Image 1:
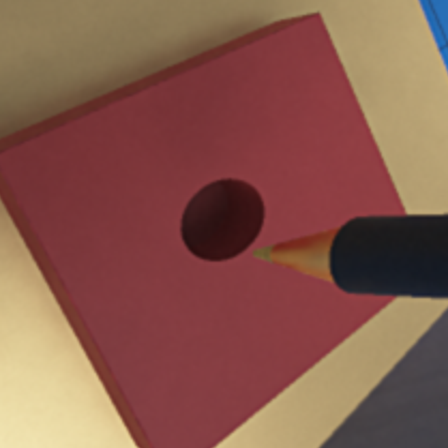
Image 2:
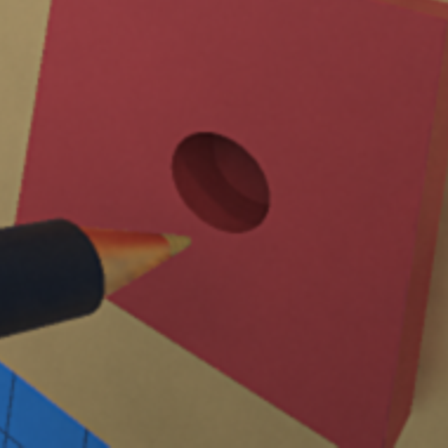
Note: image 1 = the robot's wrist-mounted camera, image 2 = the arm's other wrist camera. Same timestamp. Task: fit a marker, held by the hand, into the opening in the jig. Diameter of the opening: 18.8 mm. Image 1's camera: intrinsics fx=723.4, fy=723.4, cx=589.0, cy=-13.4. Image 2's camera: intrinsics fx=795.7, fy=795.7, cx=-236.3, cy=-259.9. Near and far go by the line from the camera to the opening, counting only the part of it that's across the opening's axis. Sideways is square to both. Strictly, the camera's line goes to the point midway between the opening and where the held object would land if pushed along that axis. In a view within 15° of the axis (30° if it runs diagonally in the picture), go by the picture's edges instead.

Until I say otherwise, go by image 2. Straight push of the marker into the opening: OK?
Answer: No. Tilt the marker's tail end 11.7° right and 3.7° down in the image, pivoting on its leading end. Shift the marker 6 mm left. Then guide it straight in.
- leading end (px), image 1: (255, 253)
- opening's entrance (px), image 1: (224, 219)
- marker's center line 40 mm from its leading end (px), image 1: (395, 254)
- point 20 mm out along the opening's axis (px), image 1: (258, 228)
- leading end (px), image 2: (187, 240)
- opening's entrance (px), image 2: (218, 181)
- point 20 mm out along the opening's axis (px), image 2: (180, 204)
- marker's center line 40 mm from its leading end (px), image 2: (27, 274)
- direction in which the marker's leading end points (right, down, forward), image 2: [0.86, 0.18, 0.48]
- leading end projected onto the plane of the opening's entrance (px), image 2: (250, 197)
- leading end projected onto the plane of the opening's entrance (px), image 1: (198, 234)
